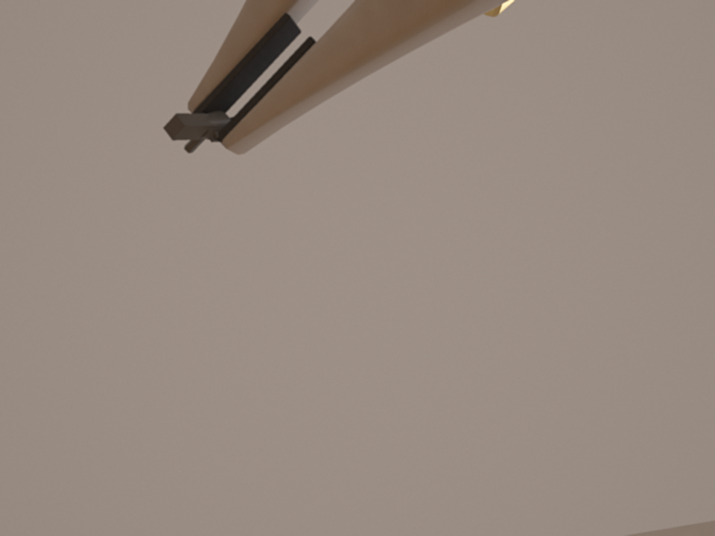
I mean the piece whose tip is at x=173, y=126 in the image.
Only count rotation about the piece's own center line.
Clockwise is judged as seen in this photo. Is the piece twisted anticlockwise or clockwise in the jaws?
Clockwise

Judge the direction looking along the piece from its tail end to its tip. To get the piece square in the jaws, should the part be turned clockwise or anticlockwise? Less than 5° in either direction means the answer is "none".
Clockwise

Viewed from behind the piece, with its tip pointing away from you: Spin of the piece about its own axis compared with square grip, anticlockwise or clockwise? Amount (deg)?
7° anticlockwise
